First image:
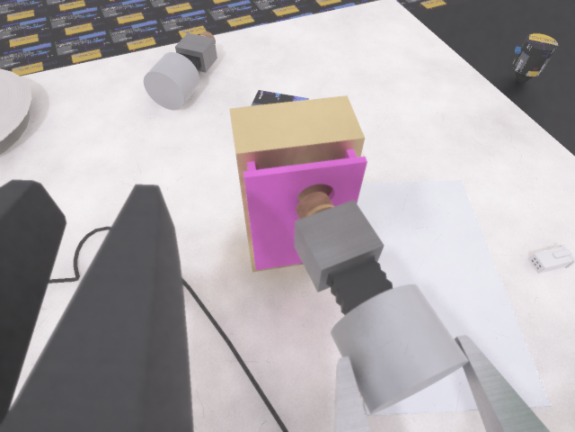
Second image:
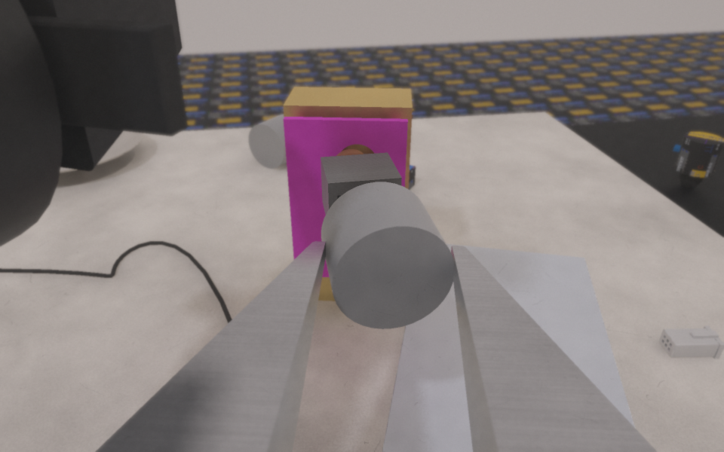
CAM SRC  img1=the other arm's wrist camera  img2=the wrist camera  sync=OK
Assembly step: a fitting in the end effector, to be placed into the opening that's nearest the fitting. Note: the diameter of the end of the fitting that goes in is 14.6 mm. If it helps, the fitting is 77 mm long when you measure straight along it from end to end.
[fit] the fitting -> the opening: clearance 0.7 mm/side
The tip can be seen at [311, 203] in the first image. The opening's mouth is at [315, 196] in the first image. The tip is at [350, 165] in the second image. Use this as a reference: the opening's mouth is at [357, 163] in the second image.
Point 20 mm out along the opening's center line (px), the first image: [327, 236]
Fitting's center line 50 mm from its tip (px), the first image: [373, 310]
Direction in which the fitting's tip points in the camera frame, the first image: [-0.40, -0.75, 0.53]
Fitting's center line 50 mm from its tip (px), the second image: [374, 230]
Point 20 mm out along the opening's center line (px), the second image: [353, 185]
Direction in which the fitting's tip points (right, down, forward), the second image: [-0.17, -0.50, 0.85]
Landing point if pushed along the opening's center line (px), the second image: [350, 162]
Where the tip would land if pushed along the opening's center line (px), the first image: [309, 197]

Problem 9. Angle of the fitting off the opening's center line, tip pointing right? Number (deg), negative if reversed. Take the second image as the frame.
-13

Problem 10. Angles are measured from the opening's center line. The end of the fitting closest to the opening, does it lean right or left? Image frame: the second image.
It leans left.

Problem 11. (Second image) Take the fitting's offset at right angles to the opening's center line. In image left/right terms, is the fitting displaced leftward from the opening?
Yes
